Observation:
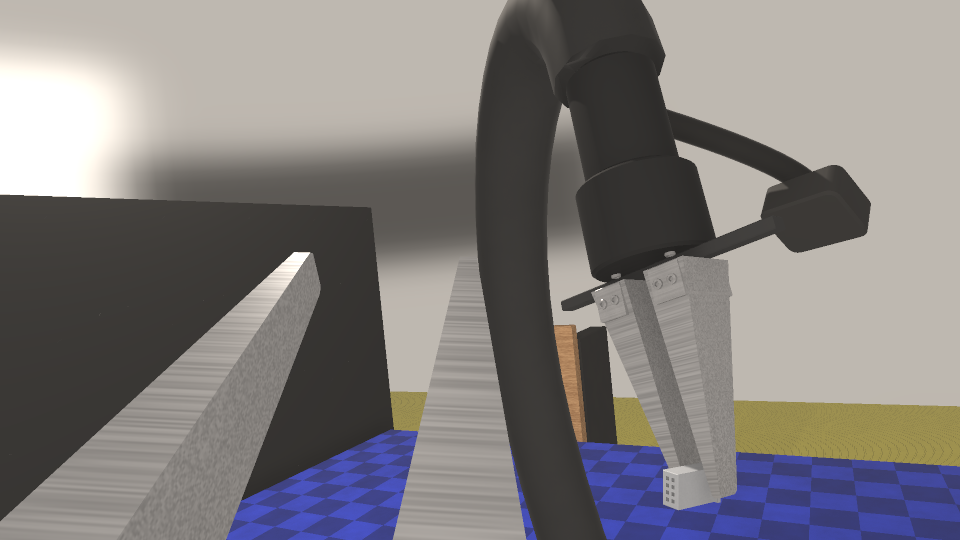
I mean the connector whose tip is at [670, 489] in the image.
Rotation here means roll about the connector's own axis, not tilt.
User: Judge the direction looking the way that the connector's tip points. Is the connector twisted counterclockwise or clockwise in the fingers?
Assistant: Counterclockwise
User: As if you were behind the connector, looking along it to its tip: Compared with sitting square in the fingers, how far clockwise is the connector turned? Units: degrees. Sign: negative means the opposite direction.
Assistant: -17
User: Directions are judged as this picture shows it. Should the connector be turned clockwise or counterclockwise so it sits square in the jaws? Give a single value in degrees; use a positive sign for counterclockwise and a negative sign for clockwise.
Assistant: 17
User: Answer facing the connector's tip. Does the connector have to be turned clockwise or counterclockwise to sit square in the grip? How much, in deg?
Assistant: 17° counterclockwise
